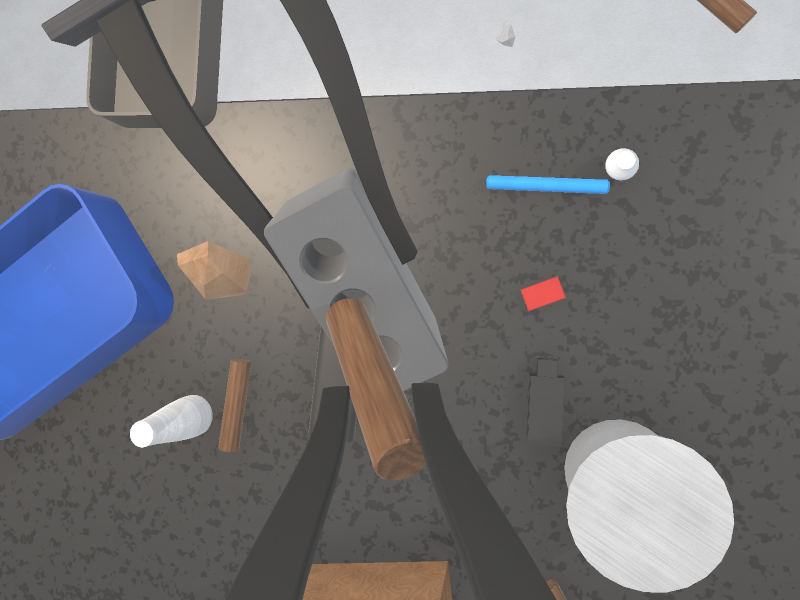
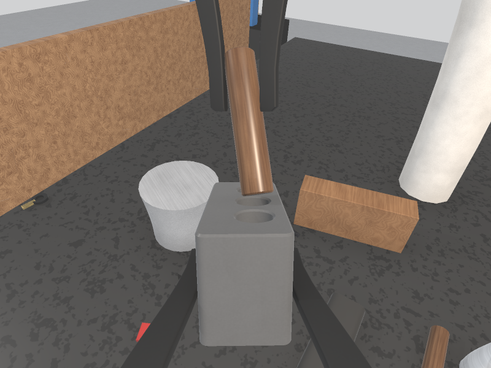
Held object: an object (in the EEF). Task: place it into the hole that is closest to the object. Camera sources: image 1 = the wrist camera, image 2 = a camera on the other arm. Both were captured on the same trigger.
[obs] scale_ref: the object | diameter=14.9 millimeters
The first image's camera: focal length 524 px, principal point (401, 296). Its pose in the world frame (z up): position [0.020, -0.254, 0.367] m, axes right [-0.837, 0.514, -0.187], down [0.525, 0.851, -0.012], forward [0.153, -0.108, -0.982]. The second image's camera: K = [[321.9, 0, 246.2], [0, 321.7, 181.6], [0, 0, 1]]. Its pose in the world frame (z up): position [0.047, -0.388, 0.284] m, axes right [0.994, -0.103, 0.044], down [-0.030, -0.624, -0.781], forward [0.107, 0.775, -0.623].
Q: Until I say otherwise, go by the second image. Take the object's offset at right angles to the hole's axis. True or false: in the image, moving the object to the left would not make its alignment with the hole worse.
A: True
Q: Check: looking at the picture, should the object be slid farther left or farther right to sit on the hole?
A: Farther left
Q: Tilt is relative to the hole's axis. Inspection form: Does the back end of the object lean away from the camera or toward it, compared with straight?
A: The back end leans 17° away from the camera.
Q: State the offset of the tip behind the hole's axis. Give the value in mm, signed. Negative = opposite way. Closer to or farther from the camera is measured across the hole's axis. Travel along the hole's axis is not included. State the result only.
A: -0.5
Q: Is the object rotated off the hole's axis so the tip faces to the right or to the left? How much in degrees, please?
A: Right, 8°
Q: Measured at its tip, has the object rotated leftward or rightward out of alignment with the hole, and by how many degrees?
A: Rightward, 8°
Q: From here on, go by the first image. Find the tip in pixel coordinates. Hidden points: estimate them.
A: (346, 315)
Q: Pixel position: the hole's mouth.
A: (352, 310)
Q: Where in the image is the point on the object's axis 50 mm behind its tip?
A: (384, 415)
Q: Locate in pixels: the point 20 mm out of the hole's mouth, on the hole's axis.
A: (350, 333)
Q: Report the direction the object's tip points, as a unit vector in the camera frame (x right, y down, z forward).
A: [-0.30, -0.53, 0.79]
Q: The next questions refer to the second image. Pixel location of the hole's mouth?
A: (253, 200)
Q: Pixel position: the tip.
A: (257, 194)
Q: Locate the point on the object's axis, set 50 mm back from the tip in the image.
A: (243, 88)
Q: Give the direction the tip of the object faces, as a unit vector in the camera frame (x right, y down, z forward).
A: [0.13, 0.99, -0.08]
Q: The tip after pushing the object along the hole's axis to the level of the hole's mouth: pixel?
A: (257, 201)
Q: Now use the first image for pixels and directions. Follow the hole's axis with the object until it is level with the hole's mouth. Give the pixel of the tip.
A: (346, 311)
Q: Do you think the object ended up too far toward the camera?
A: No
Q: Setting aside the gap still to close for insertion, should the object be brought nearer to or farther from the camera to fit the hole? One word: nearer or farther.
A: nearer
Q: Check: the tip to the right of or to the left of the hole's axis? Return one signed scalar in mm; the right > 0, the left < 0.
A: -2.2
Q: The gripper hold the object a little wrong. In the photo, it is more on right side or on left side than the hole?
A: Left side
